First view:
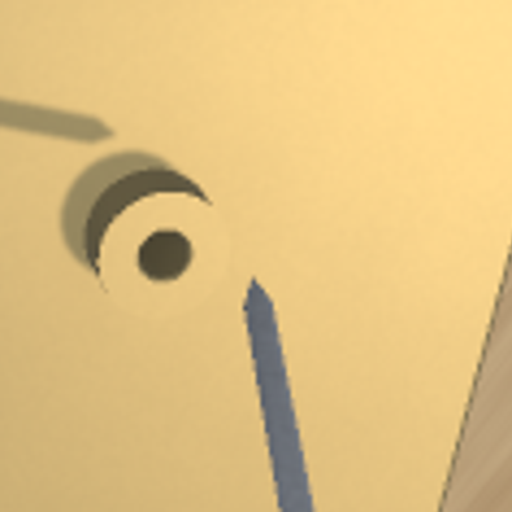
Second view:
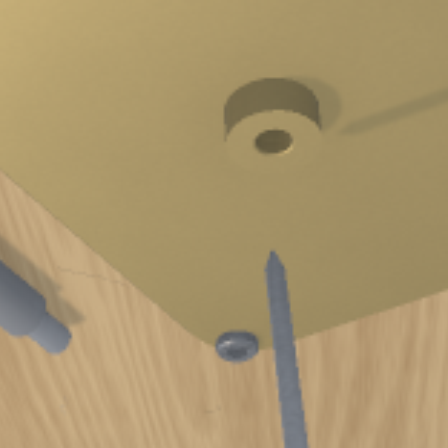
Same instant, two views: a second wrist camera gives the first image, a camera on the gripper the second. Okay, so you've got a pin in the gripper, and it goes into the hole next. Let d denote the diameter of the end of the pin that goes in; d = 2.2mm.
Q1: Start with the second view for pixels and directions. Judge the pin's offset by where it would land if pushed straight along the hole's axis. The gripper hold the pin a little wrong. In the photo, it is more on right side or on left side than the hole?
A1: Left side

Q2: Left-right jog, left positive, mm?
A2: -1.2 mm

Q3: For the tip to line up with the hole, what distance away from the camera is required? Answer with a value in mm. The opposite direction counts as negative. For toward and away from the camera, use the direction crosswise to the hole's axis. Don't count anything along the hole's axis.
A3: -4.5

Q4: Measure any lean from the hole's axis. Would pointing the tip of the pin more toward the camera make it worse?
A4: No

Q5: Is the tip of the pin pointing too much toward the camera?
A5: No
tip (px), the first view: (253, 279)
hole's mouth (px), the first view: (164, 256)
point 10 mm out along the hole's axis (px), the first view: (199, 310)
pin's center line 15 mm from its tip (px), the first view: (278, 414)
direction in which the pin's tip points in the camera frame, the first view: [-0.05, -0.45, 0.89]
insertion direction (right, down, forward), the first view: [-0.24, -0.26, 0.93]
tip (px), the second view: (272, 250)
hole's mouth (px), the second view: (274, 143)
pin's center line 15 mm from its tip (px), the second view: (284, 347)
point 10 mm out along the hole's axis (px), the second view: (280, 213)
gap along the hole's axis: 11.5 mm
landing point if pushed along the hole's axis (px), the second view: (265, 169)
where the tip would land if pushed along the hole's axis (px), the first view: (209, 219)
